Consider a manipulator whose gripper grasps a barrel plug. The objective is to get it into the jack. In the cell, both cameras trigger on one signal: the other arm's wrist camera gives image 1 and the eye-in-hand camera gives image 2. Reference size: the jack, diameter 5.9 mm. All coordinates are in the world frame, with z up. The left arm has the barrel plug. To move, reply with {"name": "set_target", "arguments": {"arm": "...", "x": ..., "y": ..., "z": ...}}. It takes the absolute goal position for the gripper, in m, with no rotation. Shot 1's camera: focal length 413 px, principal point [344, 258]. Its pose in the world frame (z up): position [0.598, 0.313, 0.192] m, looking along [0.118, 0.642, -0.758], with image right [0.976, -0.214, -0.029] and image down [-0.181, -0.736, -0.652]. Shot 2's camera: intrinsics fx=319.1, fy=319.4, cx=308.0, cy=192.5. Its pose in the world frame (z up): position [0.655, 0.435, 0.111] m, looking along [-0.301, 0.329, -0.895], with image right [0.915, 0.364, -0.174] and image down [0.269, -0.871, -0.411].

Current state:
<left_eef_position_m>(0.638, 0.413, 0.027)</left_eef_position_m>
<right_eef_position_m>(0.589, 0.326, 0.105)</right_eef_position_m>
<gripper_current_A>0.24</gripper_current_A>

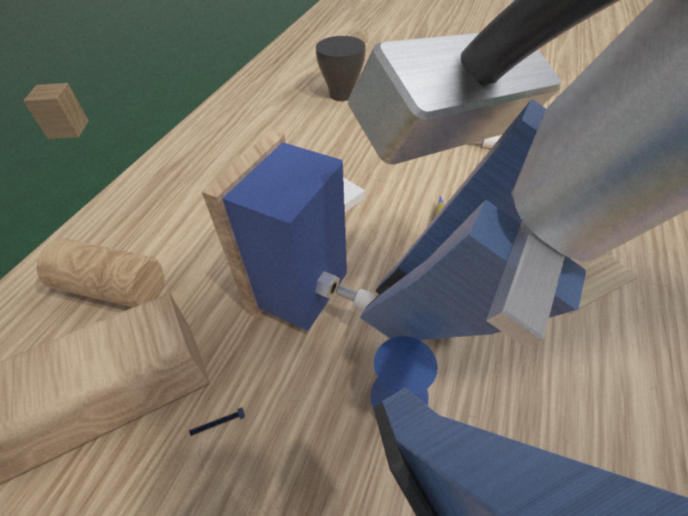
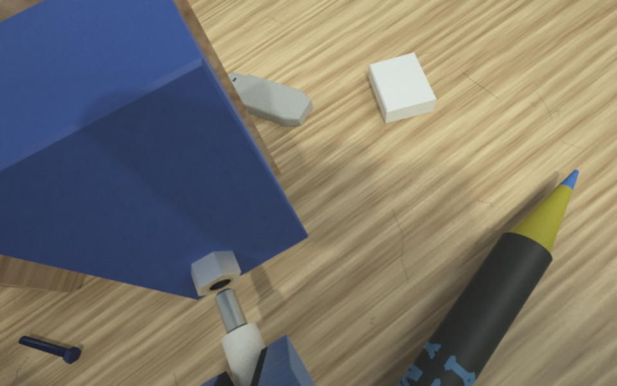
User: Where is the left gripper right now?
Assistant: (0.638, 0.413, 0.027)
